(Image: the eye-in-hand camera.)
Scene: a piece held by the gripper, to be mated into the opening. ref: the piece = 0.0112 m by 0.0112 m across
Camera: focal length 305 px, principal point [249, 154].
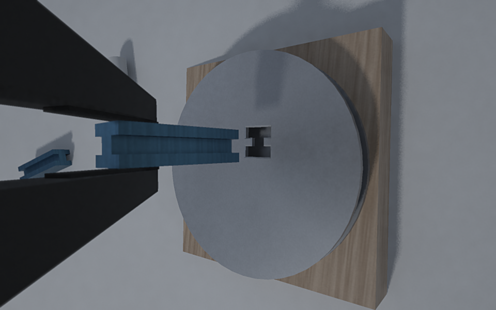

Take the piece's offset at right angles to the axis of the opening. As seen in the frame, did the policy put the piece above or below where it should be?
Below
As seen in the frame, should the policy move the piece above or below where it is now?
Above
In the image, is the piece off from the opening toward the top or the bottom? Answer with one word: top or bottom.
bottom
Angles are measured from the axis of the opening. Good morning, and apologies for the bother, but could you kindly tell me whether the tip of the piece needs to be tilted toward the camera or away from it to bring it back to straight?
Away
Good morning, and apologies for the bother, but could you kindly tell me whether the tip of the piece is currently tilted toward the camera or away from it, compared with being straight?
Toward
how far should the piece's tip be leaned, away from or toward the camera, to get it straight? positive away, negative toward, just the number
+2°
